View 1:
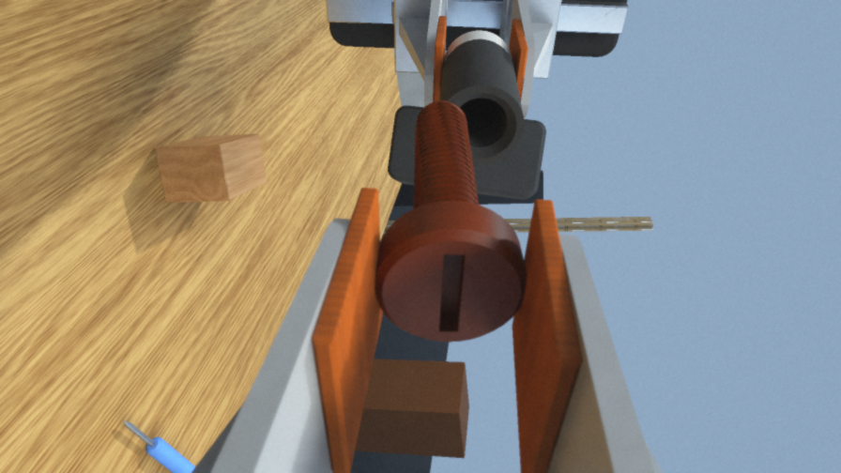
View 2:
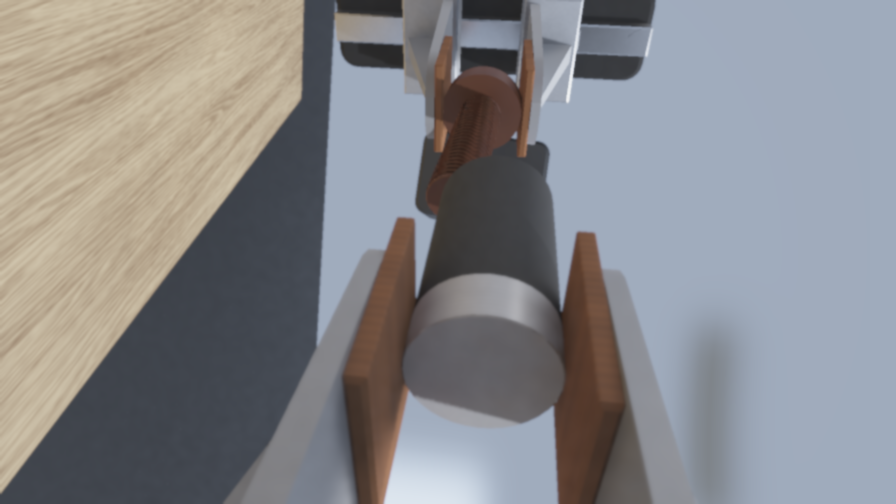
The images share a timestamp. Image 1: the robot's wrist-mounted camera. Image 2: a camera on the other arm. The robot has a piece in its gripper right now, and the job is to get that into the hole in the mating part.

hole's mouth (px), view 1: (480, 127)
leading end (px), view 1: (441, 123)
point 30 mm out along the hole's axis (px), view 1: (484, 207)
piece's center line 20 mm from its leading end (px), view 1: (444, 177)
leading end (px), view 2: (451, 199)
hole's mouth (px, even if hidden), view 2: (496, 206)
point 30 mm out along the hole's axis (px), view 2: (502, 131)
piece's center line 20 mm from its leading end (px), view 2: (467, 151)
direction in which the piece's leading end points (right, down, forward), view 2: [-0.18, 0.57, -0.80]
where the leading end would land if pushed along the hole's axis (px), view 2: (446, 225)
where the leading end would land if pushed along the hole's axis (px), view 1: (442, 105)

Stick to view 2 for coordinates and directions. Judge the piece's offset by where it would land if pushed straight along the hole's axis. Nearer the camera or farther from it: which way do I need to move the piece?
Nearer the camera.

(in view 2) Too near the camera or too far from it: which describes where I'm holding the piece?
Too far from it.

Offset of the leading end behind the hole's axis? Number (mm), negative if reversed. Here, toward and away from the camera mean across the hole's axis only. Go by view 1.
-5
